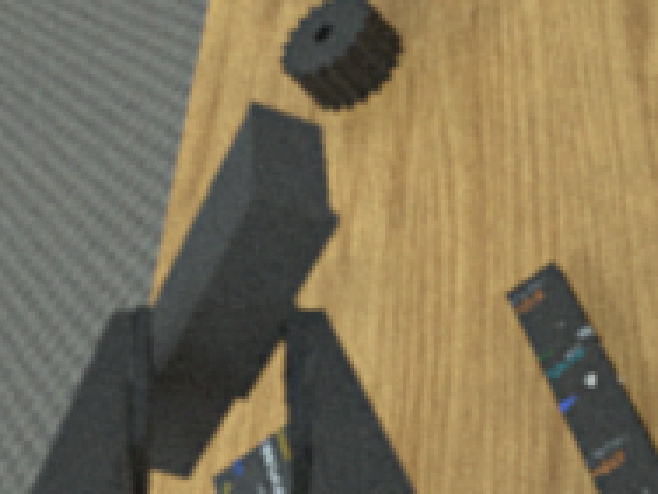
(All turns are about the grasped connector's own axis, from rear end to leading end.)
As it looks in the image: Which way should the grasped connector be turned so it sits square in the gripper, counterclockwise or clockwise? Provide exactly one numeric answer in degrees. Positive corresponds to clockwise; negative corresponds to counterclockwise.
-23
